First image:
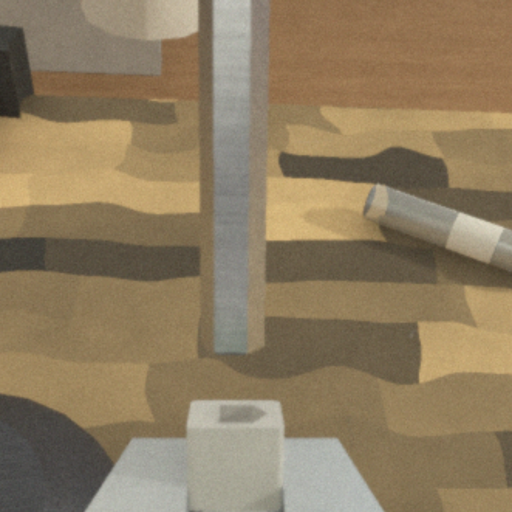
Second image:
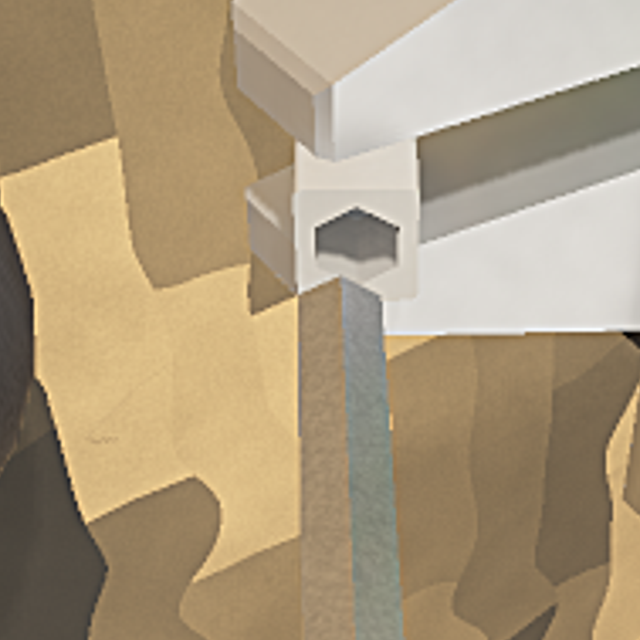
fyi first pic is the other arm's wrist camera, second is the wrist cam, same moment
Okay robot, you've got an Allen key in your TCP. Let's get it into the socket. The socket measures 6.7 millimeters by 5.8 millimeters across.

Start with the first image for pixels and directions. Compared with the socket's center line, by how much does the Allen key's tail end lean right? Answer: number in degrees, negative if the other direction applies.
0

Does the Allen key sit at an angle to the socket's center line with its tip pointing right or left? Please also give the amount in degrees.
0°

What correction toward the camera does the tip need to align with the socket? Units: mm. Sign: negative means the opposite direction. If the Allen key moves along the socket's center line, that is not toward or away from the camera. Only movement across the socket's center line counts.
1.3

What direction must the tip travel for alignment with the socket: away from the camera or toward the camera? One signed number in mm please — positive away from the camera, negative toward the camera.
-1.3

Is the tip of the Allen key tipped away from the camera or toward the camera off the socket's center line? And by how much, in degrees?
1° away
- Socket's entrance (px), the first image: (235, 413)
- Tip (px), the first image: (232, 348)
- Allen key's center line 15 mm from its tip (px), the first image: (233, 196)
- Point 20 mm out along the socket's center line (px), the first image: (236, 212)
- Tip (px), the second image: (338, 310)
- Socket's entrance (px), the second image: (356, 247)
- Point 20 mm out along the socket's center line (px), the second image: (360, 446)
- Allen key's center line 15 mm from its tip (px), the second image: (344, 466)
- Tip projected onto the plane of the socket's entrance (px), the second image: (338, 251)
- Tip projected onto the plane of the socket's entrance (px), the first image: (232, 409)
